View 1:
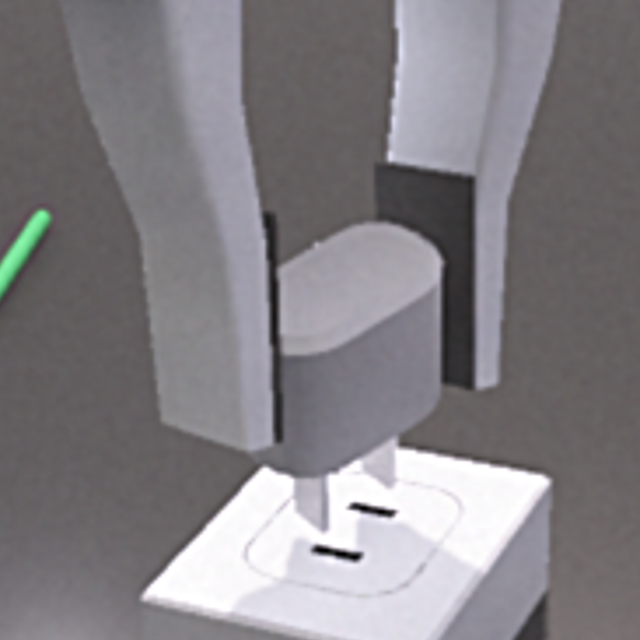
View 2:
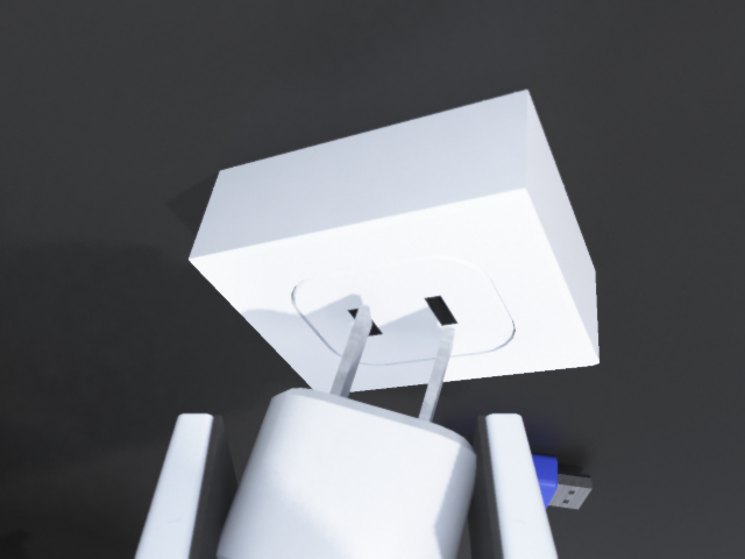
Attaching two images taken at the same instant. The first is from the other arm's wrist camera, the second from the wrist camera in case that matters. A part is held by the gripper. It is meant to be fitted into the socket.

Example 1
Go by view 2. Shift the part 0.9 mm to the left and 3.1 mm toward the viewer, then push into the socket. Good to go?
Not yet. That move goes the wrong way. Swing the part's back end 9° to the right and 11° toward the viewer, pivoting on its tip. Roll it 25° anticlockwise, as seen from its back end. Move the part 0.9 mm to the left and 3.1 mm away from the viewer. Then guide it straight in.
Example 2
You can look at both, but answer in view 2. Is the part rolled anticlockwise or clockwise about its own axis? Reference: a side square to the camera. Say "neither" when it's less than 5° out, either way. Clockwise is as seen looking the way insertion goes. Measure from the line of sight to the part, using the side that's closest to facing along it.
Anticlockwise
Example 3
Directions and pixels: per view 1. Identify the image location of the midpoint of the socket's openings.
[355, 530]
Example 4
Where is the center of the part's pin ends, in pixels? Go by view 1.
[346, 501]
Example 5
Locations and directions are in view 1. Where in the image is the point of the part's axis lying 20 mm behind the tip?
[342, 396]
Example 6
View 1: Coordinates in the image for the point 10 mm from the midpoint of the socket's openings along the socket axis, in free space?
[353, 469]
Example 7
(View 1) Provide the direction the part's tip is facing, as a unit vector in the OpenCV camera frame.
[0.04, 0.69, 0.72]
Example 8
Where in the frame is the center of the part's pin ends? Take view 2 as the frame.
[408, 323]
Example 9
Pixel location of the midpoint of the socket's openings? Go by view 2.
[402, 316]
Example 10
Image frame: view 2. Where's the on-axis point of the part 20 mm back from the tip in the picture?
[367, 452]
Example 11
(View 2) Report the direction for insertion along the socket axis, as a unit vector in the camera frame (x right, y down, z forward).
[0.13, -0.79, 0.60]
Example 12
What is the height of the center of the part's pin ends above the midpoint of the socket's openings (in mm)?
3.1 mm
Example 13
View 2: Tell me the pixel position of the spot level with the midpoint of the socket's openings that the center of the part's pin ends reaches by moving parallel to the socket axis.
[410, 306]
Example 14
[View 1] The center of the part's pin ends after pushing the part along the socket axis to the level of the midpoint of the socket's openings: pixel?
[346, 520]
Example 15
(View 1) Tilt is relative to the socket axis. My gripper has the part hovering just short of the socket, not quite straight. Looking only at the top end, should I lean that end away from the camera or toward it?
Away from the camera.
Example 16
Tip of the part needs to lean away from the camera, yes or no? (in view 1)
No
